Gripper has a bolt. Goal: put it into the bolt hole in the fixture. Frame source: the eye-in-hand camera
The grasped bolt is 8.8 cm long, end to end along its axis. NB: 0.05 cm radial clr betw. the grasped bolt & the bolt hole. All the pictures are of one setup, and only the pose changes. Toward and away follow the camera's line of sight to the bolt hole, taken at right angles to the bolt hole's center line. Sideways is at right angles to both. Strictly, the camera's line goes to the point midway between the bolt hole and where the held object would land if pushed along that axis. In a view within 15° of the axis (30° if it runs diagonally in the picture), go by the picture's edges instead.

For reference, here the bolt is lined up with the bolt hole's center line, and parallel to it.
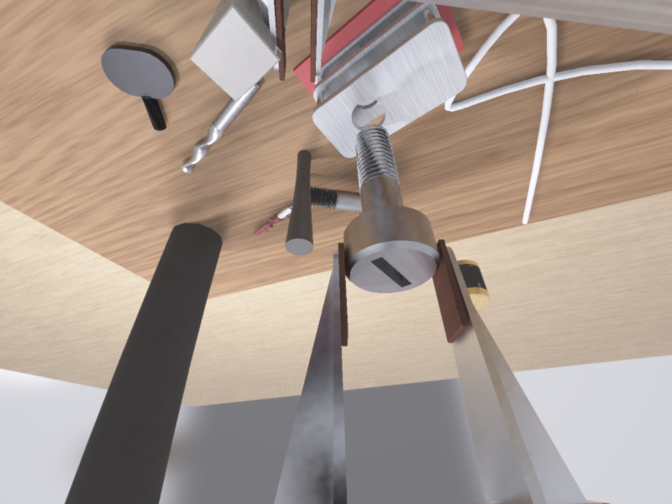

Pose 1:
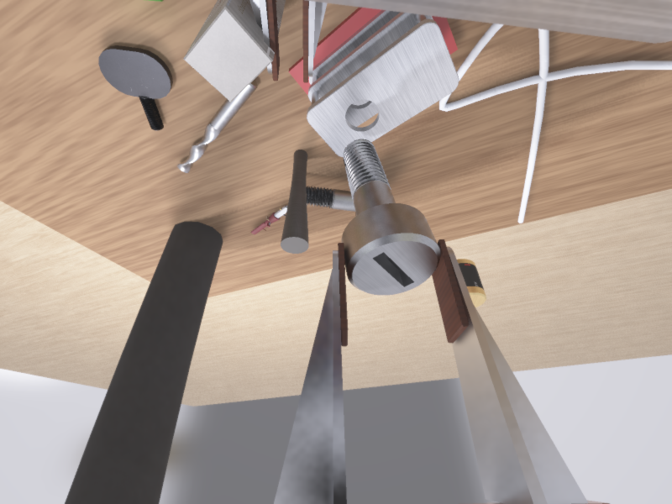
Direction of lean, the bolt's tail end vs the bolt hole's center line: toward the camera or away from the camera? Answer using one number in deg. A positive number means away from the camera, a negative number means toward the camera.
-6

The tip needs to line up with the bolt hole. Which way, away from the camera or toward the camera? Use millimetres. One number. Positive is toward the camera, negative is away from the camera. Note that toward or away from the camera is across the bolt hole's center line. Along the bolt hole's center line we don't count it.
7.1
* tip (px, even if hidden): (359, 154)
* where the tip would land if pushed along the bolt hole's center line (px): (356, 127)

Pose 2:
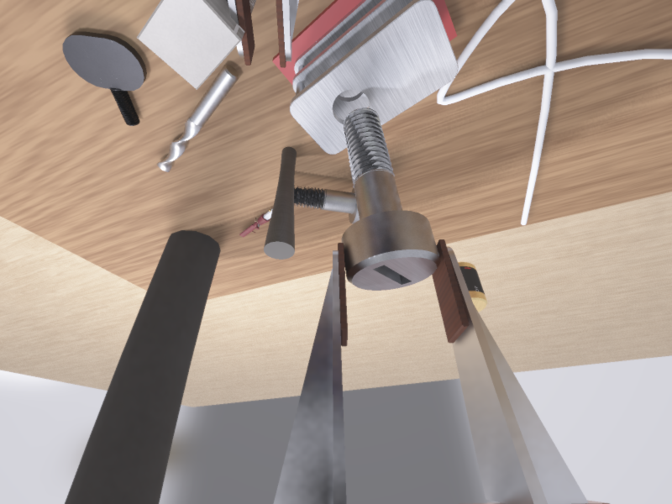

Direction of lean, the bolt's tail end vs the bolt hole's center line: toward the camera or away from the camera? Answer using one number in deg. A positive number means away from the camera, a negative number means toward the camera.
9

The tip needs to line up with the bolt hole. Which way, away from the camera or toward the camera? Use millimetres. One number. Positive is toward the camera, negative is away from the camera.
0.8
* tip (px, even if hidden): (361, 122)
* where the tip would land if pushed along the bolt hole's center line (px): (359, 108)

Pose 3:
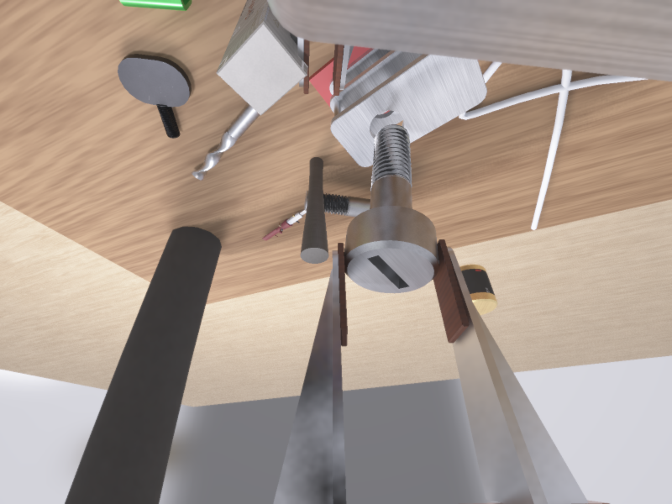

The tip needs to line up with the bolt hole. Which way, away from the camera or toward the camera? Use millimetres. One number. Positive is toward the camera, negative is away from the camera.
-4.1
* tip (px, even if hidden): (392, 139)
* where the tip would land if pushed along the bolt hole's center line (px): (387, 120)

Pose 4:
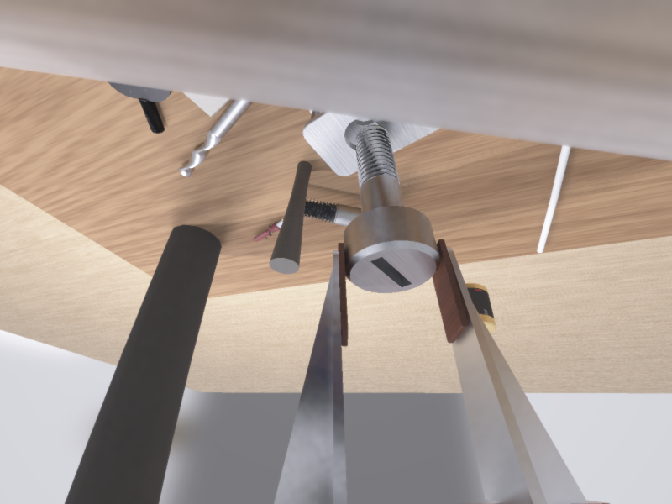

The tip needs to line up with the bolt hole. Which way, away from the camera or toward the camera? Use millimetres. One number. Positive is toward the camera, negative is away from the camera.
1.9
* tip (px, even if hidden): (372, 139)
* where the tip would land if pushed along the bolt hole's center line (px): (372, 138)

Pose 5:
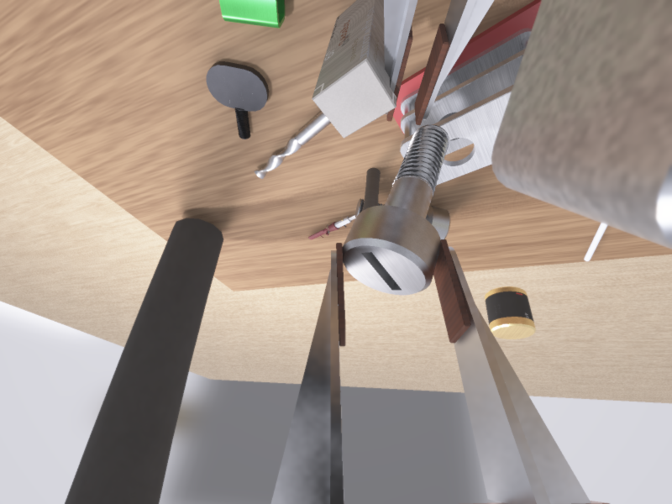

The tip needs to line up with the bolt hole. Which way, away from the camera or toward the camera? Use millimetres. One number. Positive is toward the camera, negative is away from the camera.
-24.7
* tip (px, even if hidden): (430, 140)
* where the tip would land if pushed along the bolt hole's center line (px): (429, 123)

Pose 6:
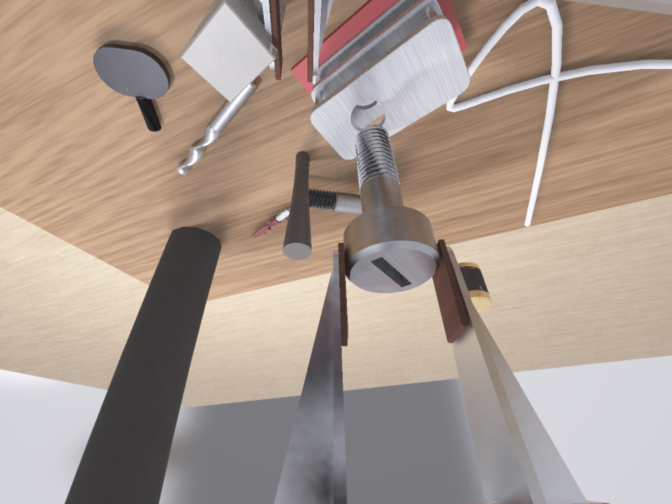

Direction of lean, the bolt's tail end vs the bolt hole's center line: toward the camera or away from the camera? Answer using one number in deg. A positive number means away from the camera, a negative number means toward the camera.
0

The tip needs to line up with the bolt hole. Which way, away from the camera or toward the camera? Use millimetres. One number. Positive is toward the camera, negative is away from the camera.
3.0
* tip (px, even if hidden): (372, 139)
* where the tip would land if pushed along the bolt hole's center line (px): (369, 121)

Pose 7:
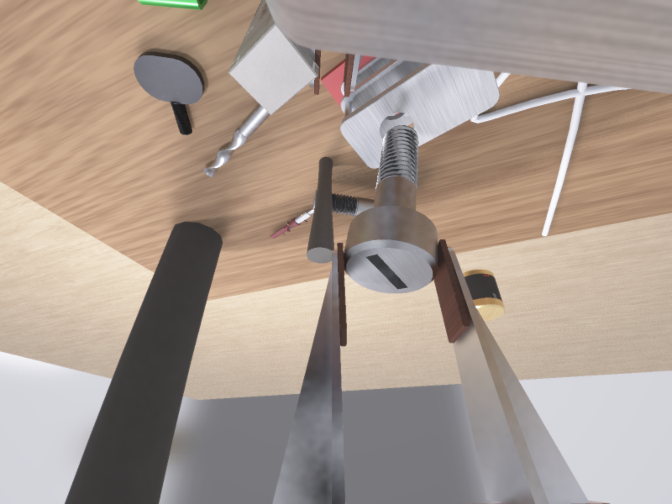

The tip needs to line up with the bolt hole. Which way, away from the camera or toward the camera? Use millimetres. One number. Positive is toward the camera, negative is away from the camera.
-4.5
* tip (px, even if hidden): (400, 140)
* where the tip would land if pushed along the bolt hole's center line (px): (397, 121)
